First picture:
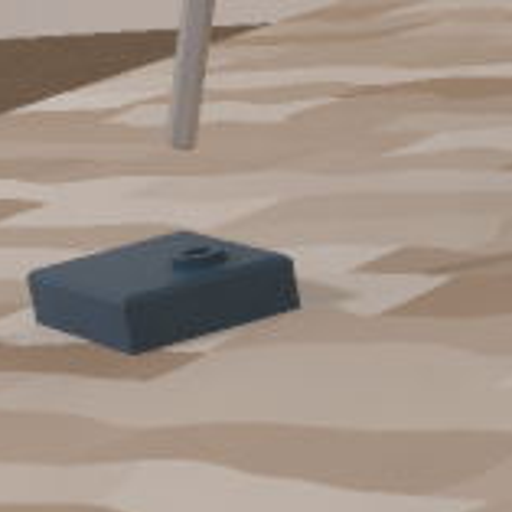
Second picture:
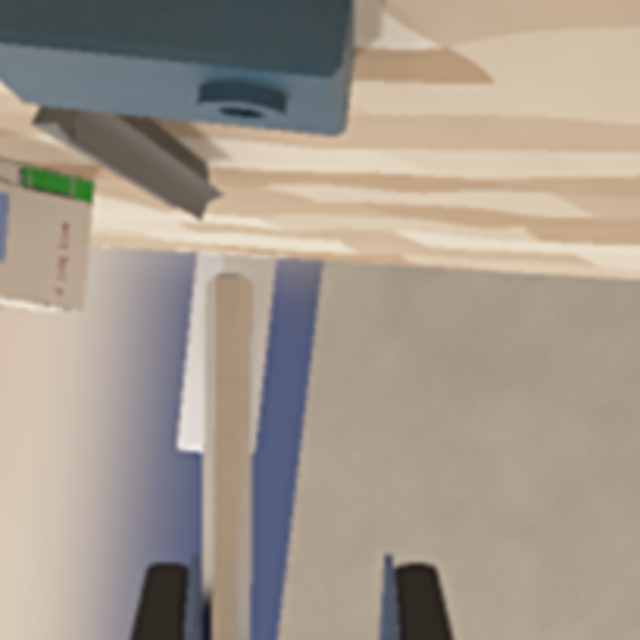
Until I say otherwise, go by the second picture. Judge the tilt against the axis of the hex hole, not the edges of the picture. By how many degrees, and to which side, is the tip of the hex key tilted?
5° to the left
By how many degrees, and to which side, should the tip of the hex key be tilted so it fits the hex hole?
5° to the right
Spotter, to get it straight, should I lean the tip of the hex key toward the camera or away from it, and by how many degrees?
Toward the camera, 17°
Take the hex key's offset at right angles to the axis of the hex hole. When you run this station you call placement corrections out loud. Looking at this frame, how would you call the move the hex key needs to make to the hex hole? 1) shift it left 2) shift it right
1
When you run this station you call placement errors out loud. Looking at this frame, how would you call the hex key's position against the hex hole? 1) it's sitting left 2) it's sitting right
2
